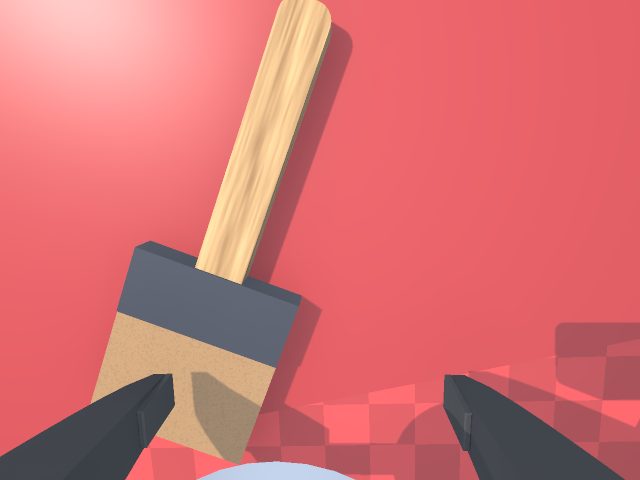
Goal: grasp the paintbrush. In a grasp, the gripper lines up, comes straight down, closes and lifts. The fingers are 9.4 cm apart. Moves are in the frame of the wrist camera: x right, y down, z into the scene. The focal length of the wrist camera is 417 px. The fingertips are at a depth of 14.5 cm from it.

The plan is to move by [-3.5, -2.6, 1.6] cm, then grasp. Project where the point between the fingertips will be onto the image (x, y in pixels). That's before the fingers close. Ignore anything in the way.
[218, 308]

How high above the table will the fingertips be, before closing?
0.6 cm

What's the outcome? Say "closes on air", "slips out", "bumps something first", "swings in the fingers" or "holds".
holds
